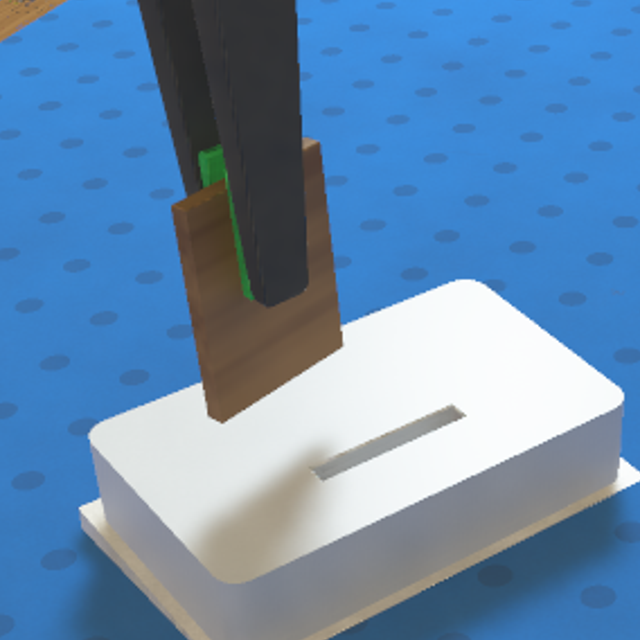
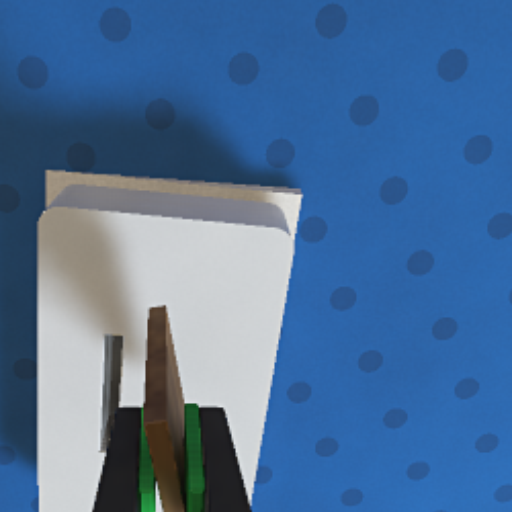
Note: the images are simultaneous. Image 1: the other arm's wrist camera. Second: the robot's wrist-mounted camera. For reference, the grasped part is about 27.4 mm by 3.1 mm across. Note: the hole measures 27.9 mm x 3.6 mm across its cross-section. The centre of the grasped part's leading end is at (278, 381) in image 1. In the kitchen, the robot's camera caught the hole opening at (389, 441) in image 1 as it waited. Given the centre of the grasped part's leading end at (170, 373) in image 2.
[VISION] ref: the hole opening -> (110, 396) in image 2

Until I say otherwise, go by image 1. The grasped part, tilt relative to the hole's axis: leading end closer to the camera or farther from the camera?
closer

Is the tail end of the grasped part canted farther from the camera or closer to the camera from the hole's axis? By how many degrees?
3.6° farther

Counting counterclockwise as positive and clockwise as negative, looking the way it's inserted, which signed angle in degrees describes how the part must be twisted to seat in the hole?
-14.5°

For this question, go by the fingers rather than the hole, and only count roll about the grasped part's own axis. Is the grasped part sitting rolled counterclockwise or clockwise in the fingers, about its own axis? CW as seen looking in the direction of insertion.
counterclockwise

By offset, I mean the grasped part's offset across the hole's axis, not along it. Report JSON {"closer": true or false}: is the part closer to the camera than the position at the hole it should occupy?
{"closer": false}

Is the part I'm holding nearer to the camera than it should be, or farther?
It's farther than it should be.

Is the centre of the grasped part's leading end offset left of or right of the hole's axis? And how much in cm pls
1.71 cm left

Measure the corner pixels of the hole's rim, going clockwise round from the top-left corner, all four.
(310, 467), (452, 405), (464, 415), (322, 479)

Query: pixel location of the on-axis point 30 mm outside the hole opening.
(381, 288)

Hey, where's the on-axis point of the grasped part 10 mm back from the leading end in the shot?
(270, 328)

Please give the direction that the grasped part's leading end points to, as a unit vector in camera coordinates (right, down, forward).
[0.00, 0.79, 0.61]

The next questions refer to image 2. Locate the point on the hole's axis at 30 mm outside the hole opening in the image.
(85, 487)

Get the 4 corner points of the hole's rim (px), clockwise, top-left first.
(104, 335), (122, 337), (116, 452), (99, 451)

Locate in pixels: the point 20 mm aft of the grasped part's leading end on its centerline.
(171, 434)

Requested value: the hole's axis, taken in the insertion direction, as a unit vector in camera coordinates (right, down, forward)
[0.07, -0.45, 0.89]

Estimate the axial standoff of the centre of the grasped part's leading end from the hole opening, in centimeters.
1.06

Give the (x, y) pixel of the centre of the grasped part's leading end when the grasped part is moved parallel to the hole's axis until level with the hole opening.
(173, 347)

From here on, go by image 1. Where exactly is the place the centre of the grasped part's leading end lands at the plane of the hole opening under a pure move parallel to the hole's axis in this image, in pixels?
(283, 433)
